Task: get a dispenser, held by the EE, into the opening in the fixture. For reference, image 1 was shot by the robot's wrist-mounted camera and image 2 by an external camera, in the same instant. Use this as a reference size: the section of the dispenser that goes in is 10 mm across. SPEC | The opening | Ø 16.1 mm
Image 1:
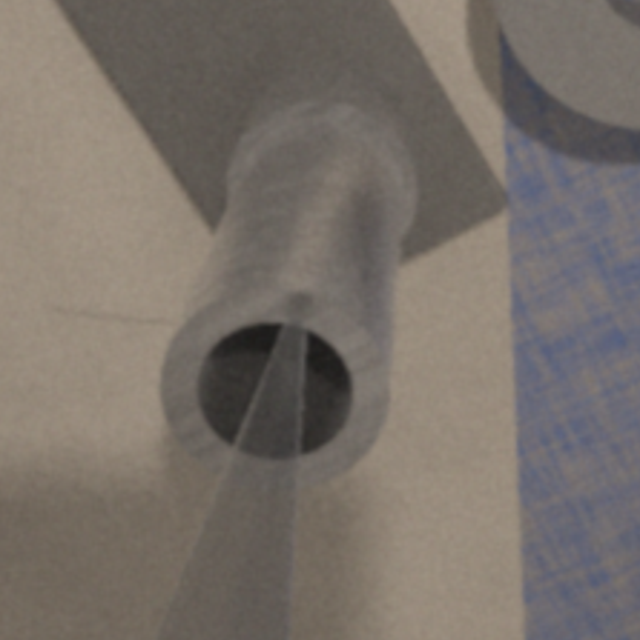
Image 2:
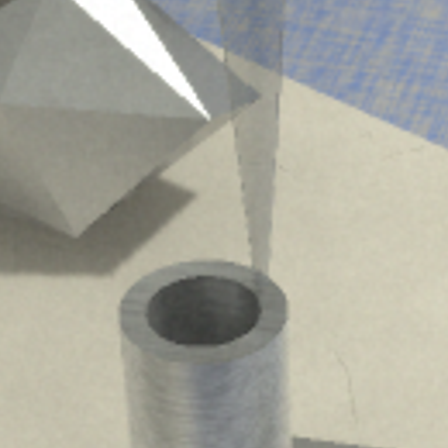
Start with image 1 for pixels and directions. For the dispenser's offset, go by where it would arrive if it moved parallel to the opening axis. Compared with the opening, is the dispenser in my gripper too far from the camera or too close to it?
It's too close to the camera.
